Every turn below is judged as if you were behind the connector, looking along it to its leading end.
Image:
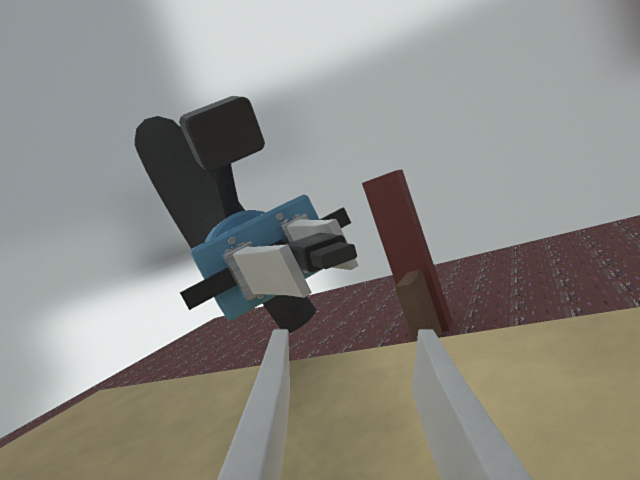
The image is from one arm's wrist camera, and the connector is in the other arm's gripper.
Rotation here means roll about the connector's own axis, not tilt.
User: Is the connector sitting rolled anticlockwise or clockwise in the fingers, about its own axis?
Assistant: anticlockwise
